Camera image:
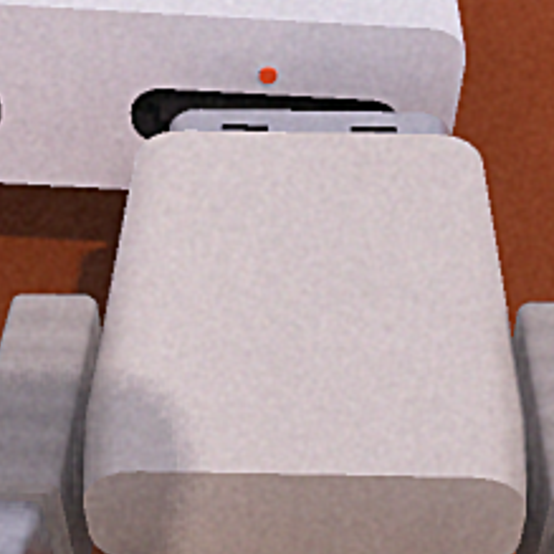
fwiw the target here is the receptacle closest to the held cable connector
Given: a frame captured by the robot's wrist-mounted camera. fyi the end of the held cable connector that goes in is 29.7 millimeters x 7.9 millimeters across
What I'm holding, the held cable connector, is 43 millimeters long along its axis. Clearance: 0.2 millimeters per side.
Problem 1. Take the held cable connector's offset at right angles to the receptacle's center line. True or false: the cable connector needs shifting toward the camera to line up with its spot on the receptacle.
False
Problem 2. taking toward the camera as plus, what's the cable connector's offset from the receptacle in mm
+3 mm
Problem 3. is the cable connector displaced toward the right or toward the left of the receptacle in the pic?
toward the right
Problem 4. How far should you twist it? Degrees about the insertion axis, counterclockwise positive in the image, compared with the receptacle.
-3.1
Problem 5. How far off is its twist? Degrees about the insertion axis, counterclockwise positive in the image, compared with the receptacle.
+3.1
